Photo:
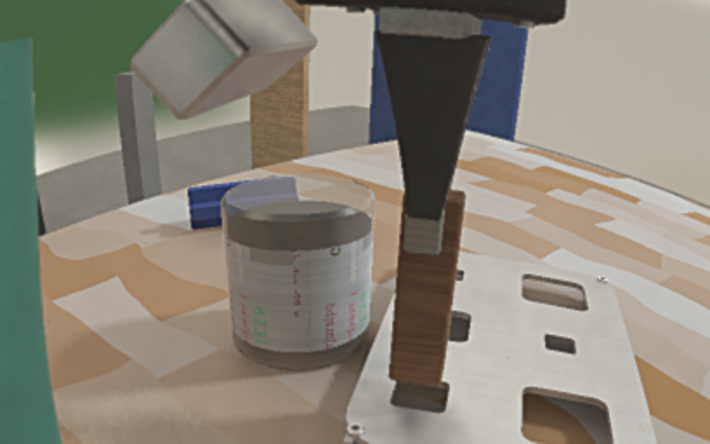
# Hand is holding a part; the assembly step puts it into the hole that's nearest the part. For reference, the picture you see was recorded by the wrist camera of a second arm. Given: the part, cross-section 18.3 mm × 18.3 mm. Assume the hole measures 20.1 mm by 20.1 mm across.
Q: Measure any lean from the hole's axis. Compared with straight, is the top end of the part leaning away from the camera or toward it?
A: Away
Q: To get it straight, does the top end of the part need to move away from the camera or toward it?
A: Toward
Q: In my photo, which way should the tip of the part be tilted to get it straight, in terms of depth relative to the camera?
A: Away from the camera
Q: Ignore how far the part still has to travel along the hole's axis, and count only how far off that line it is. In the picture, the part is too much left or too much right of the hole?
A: Too much left
